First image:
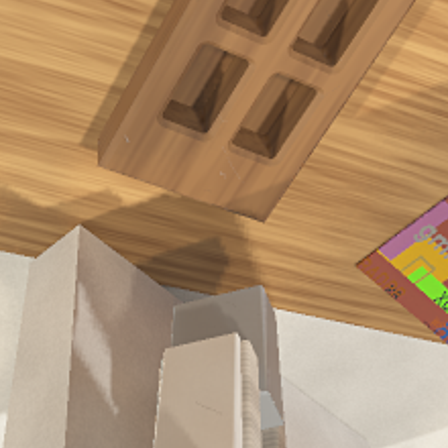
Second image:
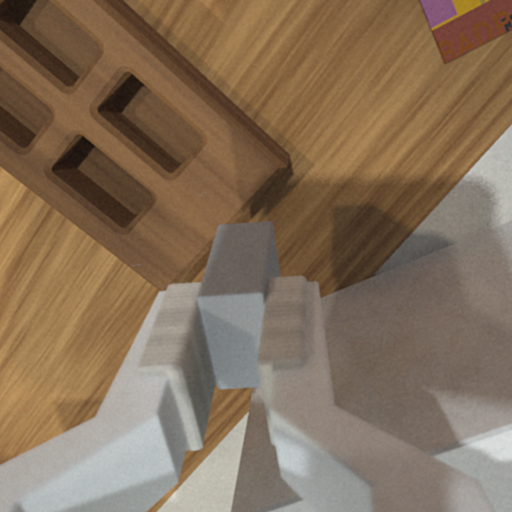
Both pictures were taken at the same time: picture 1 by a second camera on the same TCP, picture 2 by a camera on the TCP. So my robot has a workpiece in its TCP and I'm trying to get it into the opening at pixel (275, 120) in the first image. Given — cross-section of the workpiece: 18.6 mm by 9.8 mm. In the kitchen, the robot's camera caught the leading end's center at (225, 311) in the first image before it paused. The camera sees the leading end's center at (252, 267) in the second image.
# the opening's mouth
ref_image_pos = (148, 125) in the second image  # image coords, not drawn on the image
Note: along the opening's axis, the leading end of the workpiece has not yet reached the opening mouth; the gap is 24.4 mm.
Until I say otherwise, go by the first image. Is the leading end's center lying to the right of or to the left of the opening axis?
Left

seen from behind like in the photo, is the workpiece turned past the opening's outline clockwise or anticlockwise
clockwise

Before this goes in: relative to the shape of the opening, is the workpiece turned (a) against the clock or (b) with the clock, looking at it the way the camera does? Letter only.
b

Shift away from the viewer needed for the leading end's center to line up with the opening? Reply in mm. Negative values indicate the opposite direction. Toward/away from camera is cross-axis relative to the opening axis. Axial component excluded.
-24.1

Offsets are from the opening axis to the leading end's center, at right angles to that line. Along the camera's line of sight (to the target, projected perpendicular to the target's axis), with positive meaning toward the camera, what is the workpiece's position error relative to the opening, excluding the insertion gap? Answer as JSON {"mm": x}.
{"mm": -24.1}

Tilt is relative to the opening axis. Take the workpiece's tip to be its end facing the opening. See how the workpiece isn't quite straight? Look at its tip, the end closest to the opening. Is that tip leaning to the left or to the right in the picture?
Right

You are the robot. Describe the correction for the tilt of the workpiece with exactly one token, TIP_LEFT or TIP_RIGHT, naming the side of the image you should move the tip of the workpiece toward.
TIP_LEFT
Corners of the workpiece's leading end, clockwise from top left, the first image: (172, 305), (261, 284), (276, 316), (189, 336)
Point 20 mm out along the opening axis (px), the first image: (296, 179)
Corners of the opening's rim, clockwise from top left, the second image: (125, 69), (203, 139), (170, 177), (93, 111)
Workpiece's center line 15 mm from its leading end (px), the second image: (243, 316)
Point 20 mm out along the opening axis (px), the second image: (118, 147)
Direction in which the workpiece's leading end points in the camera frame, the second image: [0.01, -0.55, 0.84]
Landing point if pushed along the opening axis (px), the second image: (264, 222)
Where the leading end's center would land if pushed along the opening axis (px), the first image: (210, 226)

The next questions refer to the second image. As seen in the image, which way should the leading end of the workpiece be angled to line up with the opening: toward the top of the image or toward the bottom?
bottom

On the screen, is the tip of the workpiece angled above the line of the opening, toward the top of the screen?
Yes
